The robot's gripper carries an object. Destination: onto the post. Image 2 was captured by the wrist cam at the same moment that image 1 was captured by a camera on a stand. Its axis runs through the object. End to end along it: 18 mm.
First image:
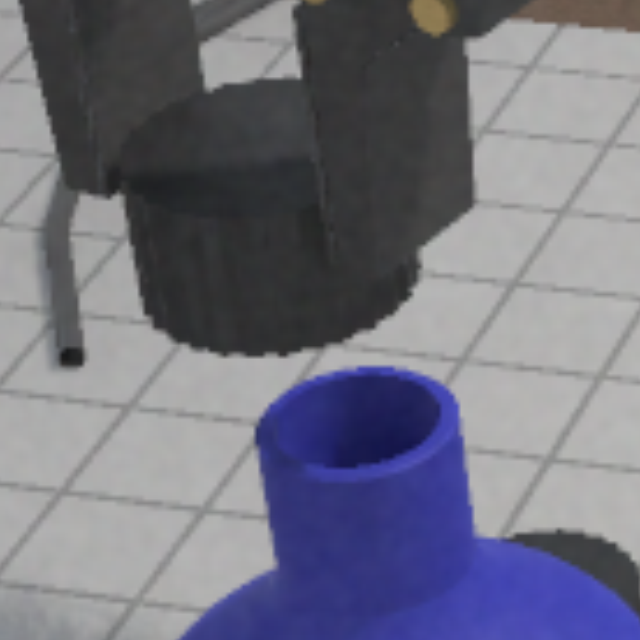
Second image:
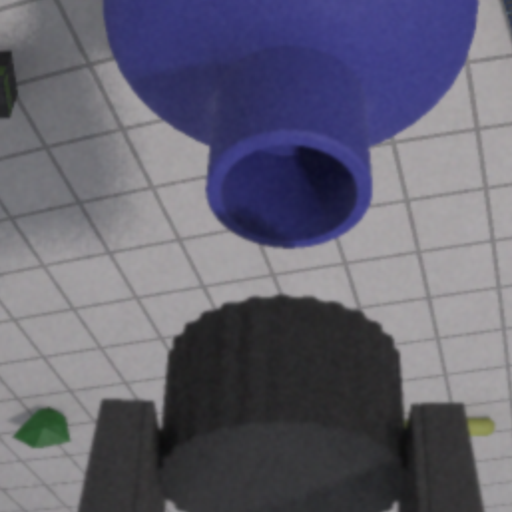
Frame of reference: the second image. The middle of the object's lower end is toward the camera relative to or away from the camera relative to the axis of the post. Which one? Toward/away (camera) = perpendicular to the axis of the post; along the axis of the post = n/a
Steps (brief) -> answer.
The second image: leading end at (284, 367), post at (289, 195)
The first image: leading end at (282, 281), post at (357, 420)
Let g be the gap along the axis, d the offset away from the second image's camera, and s the offset to the right in the second image
s ≈ -0.5 mm
In the second image it looks 22.7 mm out along the axis: 0.71 g + 0.71 d = 22.7
In the first image it looks 16.6 mm out along the axis: 0.83 g - 0.41 d - 0.37 s = 16.6
Solving: g = 23.8 mm, d = 8.2 mm
Final answer: Away
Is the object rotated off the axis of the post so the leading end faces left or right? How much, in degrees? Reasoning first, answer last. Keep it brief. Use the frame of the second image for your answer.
Leading end at (284, 367)
10 mm back along its center line: (283, 432)
If it were straight, that would be at (283, 432)
The difference has a component of 0.0 px right
At about 7.89 px/mm, that's 0.0 / 7.89 = 0.0 mm
Its back end leans asin(0.0 / 10) = 0° that way
Final answer: 0 deg
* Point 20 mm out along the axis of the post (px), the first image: (335, 275)
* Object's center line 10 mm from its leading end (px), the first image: (269, 205)
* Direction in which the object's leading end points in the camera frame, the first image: [0.01, 0.84, 0.53]
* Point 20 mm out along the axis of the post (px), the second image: (288, 306)
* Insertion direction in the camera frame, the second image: [0.01, -0.82, 0.57]
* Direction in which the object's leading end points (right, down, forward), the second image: [0.01, -0.82, 0.57]
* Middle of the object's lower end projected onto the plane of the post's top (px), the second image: (285, 234)
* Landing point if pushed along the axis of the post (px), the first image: (309, 455)
